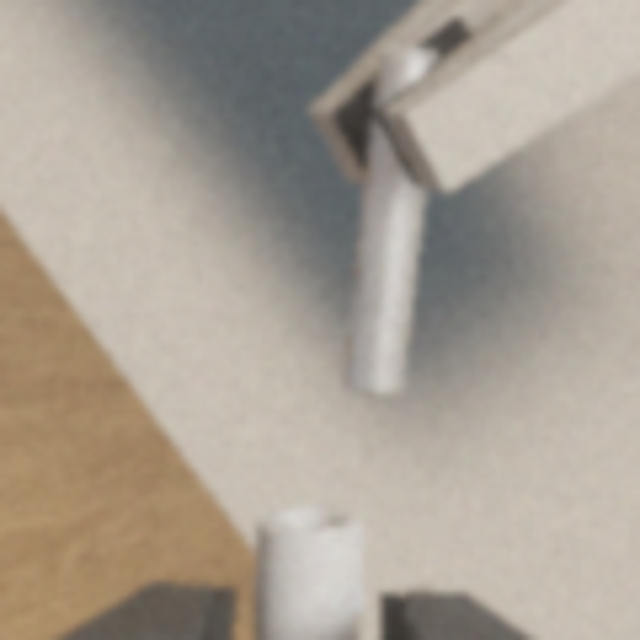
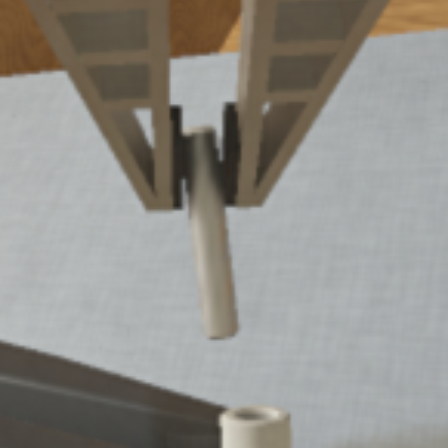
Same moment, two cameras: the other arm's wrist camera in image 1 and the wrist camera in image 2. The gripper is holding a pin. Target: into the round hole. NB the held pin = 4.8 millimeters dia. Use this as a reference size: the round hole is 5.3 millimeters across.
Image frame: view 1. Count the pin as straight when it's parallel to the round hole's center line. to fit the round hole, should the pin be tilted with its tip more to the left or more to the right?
right
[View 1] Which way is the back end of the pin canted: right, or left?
It's canted right.
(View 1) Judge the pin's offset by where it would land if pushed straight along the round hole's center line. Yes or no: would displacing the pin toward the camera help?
No
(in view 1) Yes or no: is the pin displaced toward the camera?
Yes
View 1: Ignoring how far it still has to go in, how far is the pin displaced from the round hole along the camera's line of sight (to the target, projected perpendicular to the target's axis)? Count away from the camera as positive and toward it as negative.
-2.2 mm
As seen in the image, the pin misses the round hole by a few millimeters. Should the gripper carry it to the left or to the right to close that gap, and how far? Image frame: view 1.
To the left, 4.8 mm
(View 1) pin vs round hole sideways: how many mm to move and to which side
4.8 mm, left
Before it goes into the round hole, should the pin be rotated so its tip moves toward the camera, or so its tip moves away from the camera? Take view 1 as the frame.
It should be rotated so its tip moves toward the camera.
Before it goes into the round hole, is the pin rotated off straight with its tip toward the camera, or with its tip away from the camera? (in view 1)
It's rotated with its tip away from the camera.
